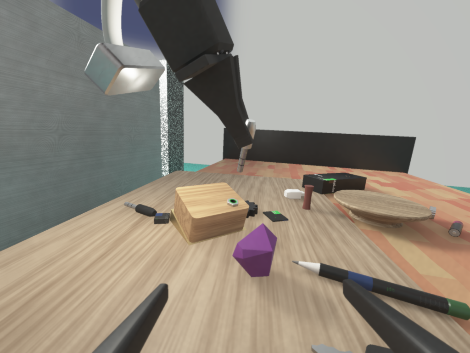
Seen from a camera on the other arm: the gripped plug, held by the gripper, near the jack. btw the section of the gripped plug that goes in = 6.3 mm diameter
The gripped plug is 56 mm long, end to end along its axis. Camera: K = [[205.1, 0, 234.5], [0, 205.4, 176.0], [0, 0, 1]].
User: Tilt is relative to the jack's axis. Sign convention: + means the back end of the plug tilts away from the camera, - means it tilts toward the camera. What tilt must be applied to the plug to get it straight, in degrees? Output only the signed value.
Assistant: +7.1
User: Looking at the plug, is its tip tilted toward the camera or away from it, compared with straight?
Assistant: away
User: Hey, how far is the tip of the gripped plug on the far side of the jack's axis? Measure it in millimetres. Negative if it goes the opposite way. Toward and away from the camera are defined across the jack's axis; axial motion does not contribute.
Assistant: 0
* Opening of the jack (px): (233, 201)
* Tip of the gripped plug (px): (239, 171)
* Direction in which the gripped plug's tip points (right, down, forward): [-0.18, 0.83, 0.53]
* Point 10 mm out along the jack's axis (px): (234, 193)
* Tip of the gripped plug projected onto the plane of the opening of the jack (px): (232, 201)
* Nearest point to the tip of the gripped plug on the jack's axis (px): (239, 171)
